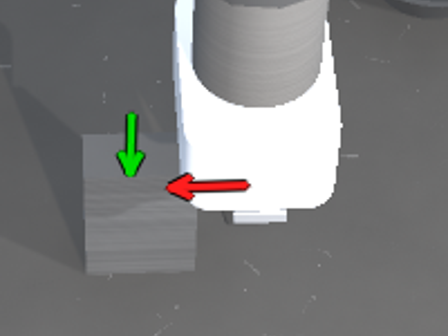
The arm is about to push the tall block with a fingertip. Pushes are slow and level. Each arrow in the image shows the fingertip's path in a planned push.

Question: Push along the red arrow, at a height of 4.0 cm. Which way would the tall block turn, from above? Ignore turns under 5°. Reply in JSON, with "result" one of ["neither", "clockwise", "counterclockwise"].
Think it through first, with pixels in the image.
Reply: The push goes from [245, 185] to [171, 187].
In the image, it goes mostly left.
The center of mass is at [139, 204]. Projected to the push's height, it's at [139, 190].
The push's line passes through the center of mass.
Pushing left, through the center of mass, slides it with almost no turn.
Answer: {"result": "neither"}
